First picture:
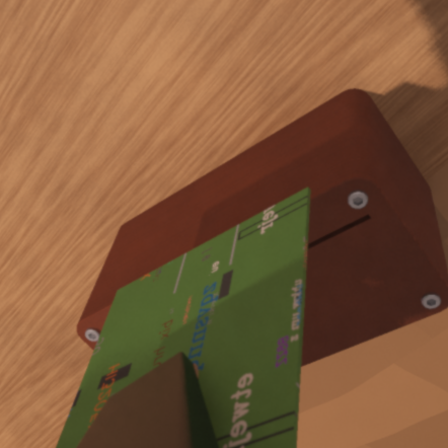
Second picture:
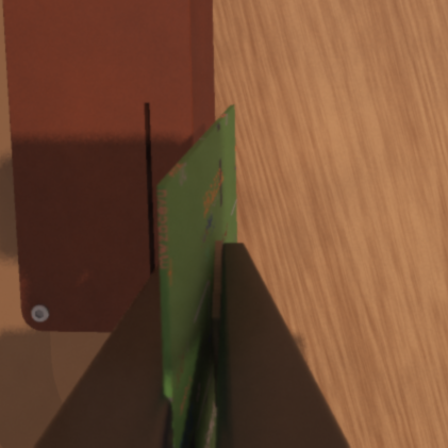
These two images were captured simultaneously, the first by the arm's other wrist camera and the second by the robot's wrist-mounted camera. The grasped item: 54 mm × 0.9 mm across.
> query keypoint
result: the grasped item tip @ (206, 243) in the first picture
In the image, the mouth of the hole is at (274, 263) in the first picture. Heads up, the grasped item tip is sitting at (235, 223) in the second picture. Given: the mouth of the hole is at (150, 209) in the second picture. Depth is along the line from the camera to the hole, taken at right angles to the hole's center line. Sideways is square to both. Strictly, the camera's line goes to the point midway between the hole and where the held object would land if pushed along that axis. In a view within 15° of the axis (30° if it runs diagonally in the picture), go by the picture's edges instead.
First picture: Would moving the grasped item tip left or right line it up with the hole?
right

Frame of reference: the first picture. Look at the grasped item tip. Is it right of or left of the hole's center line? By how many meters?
0.0168 m left

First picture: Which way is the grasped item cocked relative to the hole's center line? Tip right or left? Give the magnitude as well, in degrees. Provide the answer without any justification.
0°

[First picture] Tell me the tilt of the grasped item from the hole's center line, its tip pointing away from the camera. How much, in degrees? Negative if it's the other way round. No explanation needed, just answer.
0

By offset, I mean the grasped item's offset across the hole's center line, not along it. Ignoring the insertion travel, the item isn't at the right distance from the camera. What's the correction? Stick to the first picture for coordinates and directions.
Move it farther from the camera.
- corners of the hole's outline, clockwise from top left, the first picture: (193, 300), (364, 215), (367, 219), (196, 303)
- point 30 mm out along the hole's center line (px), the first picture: (264, 346)
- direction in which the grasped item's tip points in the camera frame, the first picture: [0.16, -0.60, 0.79]
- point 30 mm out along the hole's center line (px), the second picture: (122, 243)
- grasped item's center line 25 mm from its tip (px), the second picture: (224, 257)
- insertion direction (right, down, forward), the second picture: [0.07, -0.13, 0.99]
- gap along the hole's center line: 0.0176 m
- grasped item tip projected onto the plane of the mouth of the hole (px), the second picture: (240, 204)
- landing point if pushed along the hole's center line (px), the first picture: (216, 201)

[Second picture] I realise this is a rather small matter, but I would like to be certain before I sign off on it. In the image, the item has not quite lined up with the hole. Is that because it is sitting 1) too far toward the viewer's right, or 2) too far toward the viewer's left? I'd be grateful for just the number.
1

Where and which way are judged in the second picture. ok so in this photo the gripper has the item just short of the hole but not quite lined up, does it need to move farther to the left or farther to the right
farther to the left

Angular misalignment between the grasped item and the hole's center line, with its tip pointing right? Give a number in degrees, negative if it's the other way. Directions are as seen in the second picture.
0

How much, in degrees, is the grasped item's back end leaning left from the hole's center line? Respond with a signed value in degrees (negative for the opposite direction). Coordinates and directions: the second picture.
0
